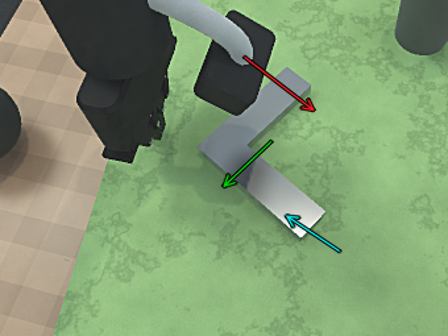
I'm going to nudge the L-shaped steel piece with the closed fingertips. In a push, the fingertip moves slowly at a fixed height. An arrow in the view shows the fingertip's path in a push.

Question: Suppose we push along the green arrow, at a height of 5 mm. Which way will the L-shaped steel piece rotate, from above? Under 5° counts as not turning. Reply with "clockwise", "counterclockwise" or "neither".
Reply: neither
